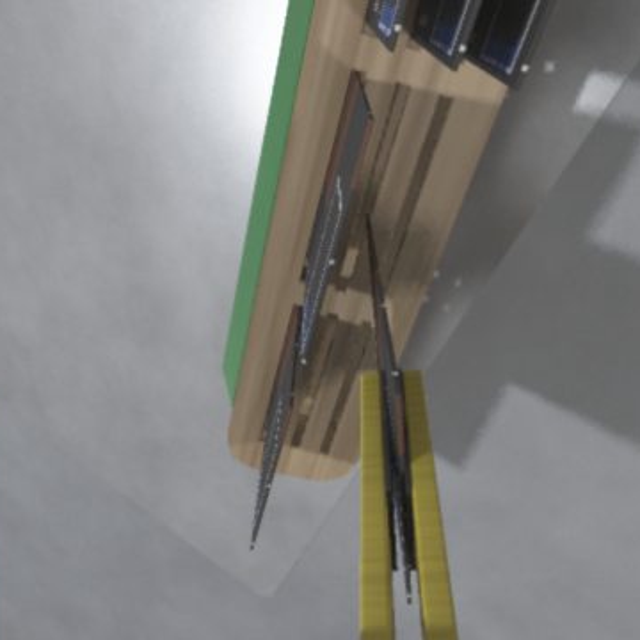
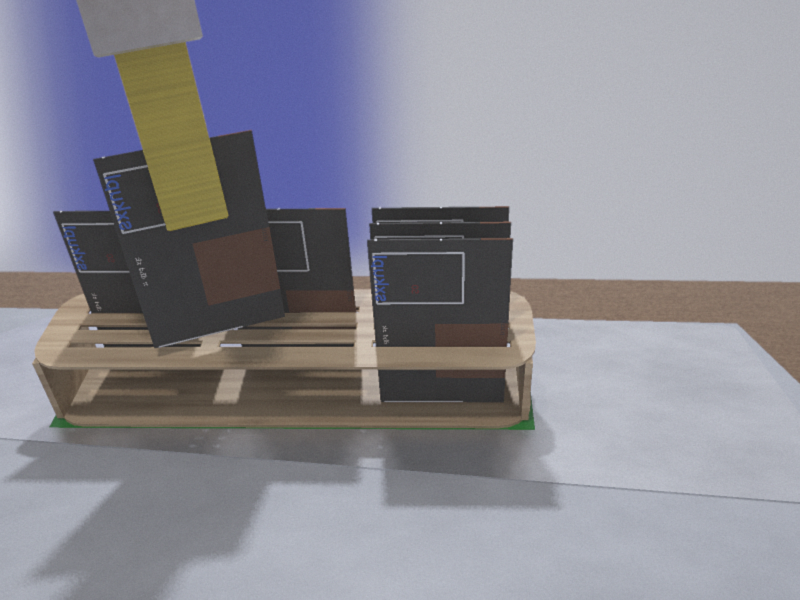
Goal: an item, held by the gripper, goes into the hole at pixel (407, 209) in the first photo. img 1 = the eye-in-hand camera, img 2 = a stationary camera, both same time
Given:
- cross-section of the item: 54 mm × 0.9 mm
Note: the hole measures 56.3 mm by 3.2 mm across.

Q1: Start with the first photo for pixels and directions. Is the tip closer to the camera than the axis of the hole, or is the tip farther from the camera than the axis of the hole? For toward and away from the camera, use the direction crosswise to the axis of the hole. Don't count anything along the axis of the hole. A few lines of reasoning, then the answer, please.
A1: The first photo: tip at (373, 302), hole at (407, 209)
The second photo: tip at (221, 332), hole at (286, 343)
Let g be the gap along the axis, d the offset away from the first photo's camera, and s the offset to the right in the first photo
s ≈ -15.0 mm
In the first photo it looks 20.7 mm out along the axis: 0.33 g + 0.94 d + 0.12 s = 20.7
In the second photo it looks 9.7 mm out along the axis: 0.76 g - 0.17 d - 0.63 s = 9.7
Solving: g = 5.3 mm, d = 22.1 mm
Answer: Farther
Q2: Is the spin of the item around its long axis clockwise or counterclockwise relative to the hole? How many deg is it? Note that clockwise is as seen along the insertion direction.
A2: Counterclockwise, 22 degrees
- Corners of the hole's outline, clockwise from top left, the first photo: (439, 95), (451, 99), (381, 301), (371, 299)
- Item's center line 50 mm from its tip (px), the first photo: (388, 400)
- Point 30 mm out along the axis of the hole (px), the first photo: (421, 250)
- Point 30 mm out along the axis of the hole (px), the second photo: (275, 286)
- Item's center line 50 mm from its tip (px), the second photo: (195, 231)
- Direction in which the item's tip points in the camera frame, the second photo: [0.04, 0.78, 0.62]
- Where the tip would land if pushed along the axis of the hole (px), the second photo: (223, 341)
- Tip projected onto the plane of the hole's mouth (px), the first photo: (372, 295)
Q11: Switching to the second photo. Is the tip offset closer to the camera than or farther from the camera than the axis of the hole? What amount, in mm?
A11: Farther, 10.1 mm
